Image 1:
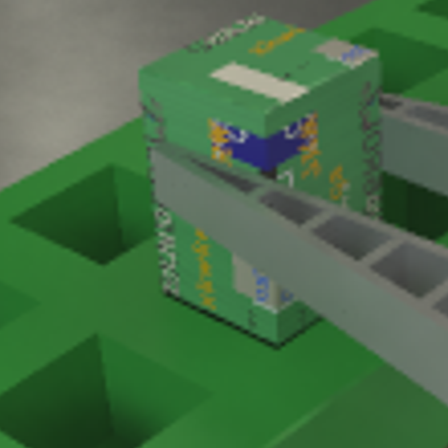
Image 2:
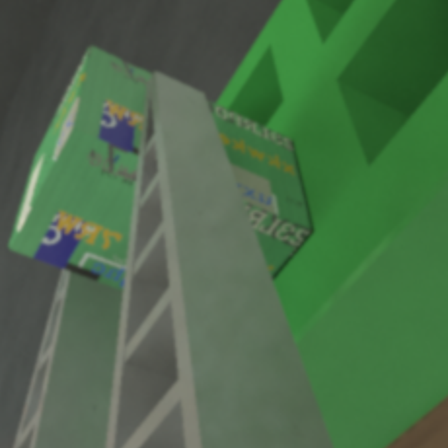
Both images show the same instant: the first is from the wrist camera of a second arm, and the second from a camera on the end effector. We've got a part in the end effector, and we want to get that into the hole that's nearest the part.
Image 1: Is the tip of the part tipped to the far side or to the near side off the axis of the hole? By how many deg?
0 deg
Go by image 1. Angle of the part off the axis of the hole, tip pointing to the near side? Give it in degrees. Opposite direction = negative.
0
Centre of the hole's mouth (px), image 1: (271, 284)
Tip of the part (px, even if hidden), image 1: (272, 283)
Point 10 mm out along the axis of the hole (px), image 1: (268, 237)
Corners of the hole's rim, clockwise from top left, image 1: (159, 292), (266, 226), (383, 276), (277, 350)
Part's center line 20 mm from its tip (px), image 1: (266, 187)
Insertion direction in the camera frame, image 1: [0.06, 0.74, 0.67]
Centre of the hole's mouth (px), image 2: (262, 232)
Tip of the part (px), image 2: (261, 231)
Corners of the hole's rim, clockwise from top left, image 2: (292, 138), (314, 231), (229, 332), (222, 233)
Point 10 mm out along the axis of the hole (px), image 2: (217, 214)
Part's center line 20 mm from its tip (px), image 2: (171, 194)
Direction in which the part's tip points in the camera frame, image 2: [0.88, 0.38, 0.28]
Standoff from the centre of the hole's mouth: 0.2 mm
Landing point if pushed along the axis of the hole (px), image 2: (262, 232)
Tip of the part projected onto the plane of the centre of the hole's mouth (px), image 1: (272, 283)
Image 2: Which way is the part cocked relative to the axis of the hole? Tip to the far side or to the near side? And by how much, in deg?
0 deg
